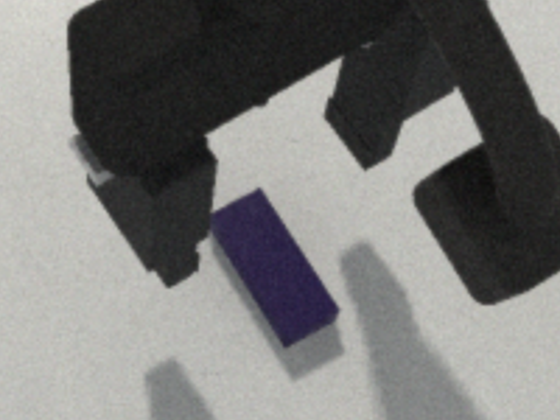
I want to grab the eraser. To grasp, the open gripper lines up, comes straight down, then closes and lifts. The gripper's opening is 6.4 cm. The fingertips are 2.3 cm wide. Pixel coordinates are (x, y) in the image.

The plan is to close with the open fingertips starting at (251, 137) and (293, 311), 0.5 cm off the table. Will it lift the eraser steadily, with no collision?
No
